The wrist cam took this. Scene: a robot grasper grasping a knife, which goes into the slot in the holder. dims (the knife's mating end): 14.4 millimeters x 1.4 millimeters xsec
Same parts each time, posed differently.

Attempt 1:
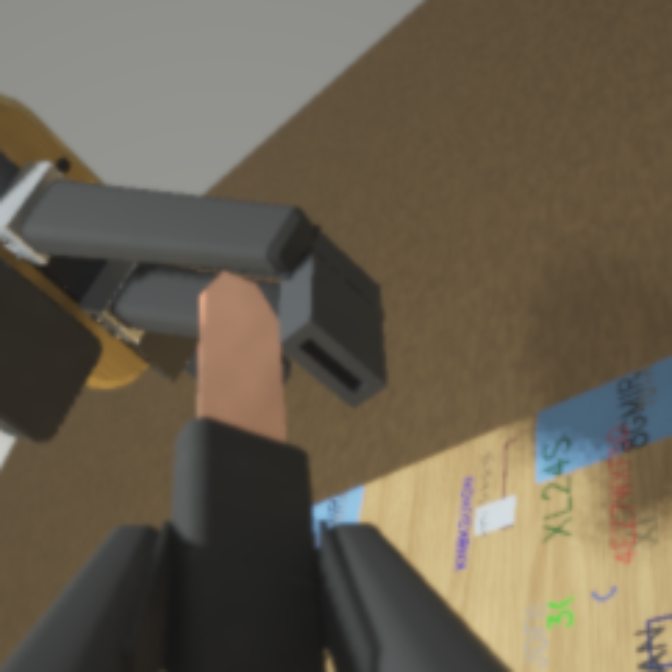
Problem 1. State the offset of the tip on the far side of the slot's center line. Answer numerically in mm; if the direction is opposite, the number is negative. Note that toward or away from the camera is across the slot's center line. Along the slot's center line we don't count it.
-19.3
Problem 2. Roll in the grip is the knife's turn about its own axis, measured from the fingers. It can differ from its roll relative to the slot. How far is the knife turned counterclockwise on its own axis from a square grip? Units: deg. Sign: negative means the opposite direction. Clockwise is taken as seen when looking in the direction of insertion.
-28.2
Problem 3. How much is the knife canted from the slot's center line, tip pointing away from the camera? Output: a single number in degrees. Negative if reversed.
-5.3
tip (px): (239, 279)
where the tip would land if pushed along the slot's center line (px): (239, 276)
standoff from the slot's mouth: 0.9 mm

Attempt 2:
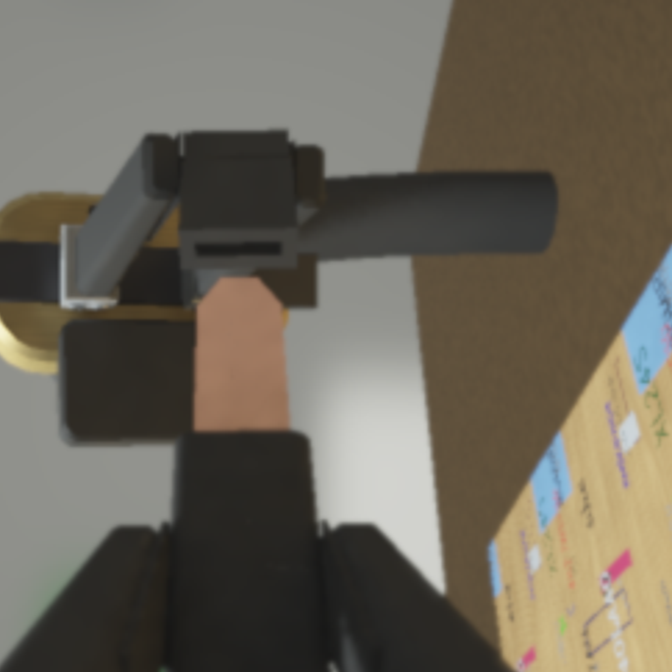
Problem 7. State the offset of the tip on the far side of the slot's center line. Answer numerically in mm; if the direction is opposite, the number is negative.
0.0
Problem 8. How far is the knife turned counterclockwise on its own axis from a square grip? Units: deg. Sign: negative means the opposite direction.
0.0
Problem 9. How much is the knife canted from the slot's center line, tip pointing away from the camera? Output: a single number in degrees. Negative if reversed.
0.0
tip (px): (239, 279)
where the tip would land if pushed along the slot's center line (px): (238, 249)
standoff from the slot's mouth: 8.9 mm

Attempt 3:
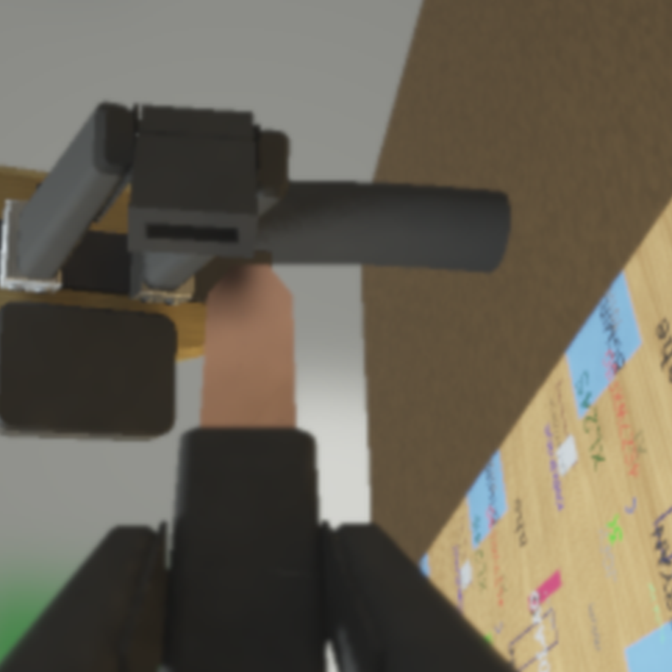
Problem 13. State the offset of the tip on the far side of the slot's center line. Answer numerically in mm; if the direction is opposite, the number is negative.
6.1
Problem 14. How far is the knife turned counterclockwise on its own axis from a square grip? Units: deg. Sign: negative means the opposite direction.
0.0
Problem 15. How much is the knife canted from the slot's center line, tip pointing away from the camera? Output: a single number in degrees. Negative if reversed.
-2.9
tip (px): (250, 266)
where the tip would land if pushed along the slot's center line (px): (250, 261)
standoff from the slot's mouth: 1.4 mm

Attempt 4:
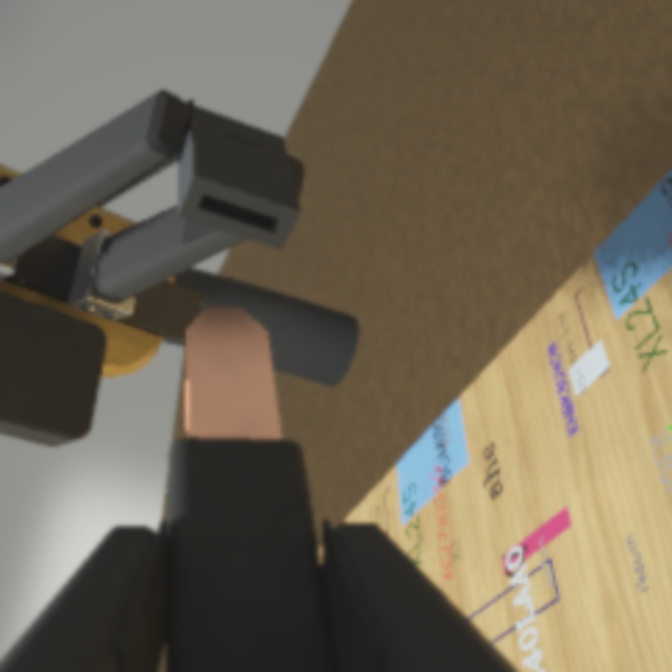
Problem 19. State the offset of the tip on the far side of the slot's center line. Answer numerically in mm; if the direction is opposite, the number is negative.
10.0
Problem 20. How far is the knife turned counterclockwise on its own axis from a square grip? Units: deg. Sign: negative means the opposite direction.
-5.3
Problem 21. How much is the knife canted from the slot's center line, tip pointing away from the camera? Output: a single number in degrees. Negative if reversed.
0.1
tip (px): (224, 308)
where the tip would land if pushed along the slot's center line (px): (221, 261)
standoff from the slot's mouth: 16.9 mm

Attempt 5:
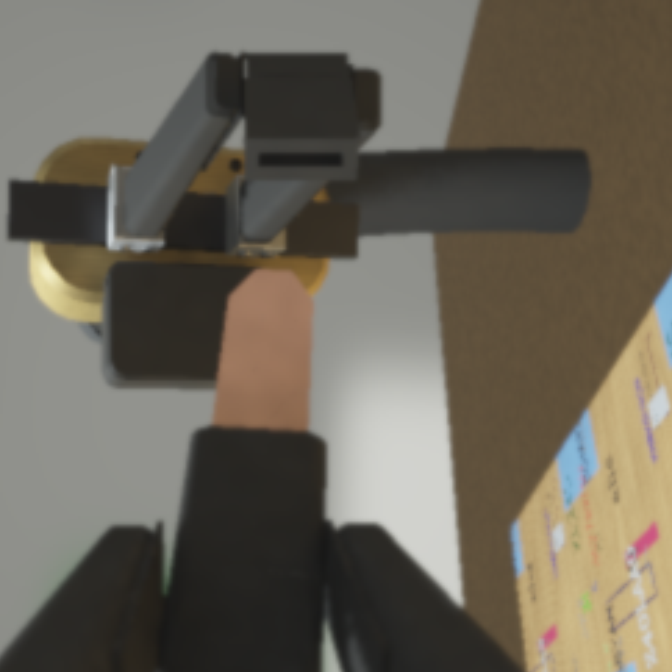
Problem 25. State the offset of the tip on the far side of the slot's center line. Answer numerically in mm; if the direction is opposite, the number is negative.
6.0
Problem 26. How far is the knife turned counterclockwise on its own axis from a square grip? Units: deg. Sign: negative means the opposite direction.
0.1
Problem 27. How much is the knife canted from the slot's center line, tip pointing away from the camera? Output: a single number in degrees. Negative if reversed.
-1.0
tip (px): (273, 271)
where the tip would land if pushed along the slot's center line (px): (272, 188)
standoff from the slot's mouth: 26.2 mm
